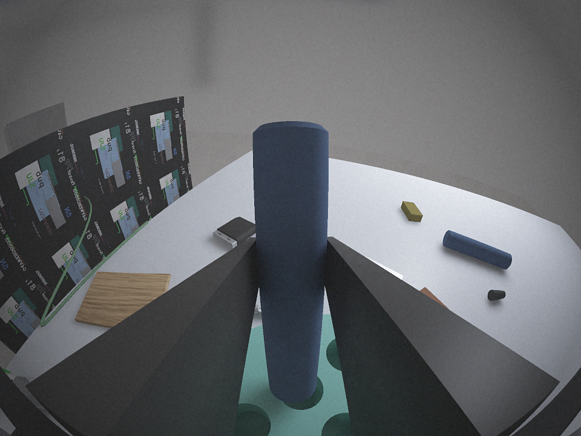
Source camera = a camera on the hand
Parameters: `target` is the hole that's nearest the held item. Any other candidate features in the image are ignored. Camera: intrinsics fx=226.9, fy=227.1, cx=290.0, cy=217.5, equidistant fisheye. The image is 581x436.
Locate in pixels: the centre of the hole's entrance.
(301, 389)
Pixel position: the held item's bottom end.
(292, 386)
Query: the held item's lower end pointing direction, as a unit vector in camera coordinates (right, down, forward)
[0.01, 0.97, 0.23]
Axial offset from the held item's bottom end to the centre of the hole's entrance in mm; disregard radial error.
Can't tell exactly when looking along the axis: probably 0 to 11 mm. A look from the side would help.
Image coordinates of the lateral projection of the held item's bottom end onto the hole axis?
(302, 386)
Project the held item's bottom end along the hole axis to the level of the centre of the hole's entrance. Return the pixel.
(291, 389)
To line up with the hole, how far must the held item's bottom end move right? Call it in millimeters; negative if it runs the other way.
5
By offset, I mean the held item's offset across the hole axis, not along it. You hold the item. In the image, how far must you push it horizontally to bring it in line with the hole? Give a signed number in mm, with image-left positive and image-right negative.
-5 mm
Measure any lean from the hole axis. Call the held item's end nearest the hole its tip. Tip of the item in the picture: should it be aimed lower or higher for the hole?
higher
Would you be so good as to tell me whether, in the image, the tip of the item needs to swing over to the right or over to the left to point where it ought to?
It needs to swing 4° over to the left.
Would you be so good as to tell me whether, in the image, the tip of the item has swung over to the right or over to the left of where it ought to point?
It has swung 4° over to the right.
